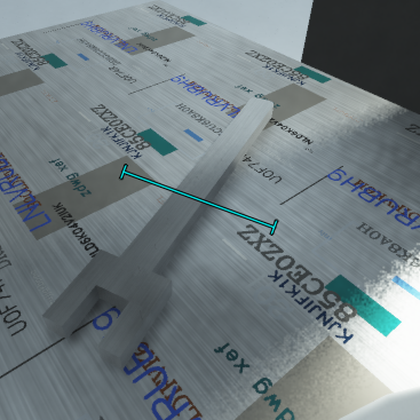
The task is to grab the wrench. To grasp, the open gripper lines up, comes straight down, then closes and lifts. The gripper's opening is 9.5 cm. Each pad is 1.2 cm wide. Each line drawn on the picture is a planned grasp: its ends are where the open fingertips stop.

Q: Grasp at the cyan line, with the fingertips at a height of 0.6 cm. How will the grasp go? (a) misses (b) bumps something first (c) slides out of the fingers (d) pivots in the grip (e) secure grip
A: e
